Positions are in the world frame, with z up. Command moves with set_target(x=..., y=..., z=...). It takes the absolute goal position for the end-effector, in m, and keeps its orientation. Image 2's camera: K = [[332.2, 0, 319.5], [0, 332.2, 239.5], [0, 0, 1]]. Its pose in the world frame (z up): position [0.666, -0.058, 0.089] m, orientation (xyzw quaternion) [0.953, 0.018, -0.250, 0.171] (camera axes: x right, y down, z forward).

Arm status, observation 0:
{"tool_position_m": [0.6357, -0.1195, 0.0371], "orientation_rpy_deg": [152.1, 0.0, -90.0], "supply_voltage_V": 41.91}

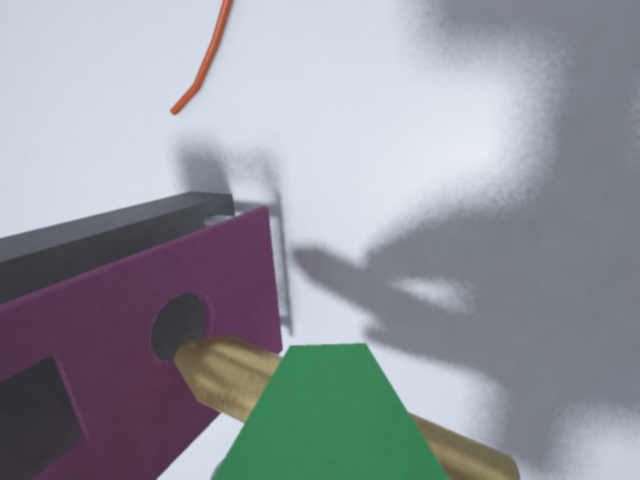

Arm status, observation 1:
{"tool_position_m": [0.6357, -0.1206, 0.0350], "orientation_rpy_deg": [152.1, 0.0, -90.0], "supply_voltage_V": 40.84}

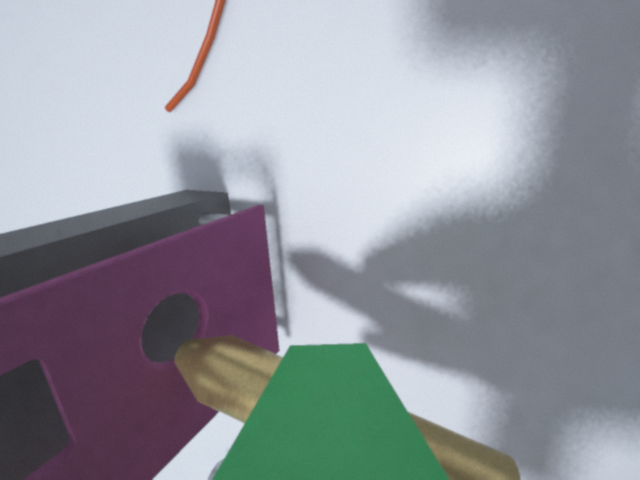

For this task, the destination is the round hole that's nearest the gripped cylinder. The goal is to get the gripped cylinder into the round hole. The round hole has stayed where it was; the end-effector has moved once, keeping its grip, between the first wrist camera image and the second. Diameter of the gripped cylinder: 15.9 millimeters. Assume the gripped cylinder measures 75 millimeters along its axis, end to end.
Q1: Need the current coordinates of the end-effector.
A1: [0.6357, -0.1206, 0.0350]
